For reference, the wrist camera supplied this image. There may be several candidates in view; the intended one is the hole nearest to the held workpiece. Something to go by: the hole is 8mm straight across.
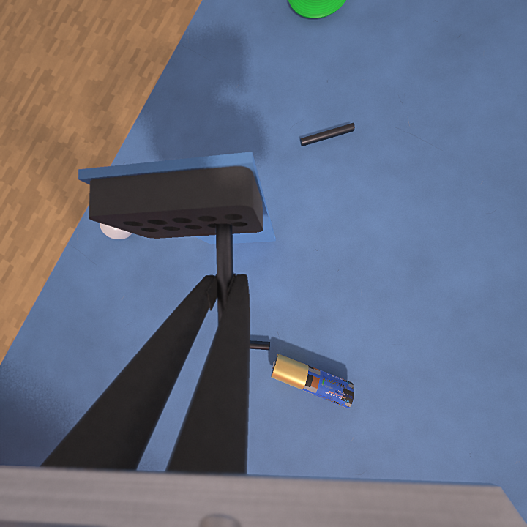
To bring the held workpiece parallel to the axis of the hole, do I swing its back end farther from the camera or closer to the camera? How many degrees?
Closer, 0.3 deg
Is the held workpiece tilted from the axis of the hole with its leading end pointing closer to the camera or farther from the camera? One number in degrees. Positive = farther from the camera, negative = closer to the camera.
-0.3
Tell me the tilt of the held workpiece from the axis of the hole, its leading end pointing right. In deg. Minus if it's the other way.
-0.5
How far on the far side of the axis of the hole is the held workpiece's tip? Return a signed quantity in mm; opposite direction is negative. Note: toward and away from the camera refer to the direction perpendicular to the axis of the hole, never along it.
-0.9
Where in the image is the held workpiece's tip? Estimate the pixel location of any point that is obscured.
(224,225)
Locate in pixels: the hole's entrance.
(216,225)
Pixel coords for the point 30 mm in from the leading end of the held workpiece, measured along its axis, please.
(225,290)
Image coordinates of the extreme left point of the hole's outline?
(207,225)
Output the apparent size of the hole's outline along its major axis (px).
17 px
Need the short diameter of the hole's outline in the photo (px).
5 px
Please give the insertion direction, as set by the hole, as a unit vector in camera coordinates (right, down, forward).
[-0.03, -1.00, 0.09]
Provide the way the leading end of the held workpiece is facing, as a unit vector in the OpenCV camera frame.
[-0.04, -1.00, 0.08]
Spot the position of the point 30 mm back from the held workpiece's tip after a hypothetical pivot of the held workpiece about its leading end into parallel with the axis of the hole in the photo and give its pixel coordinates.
(225,290)
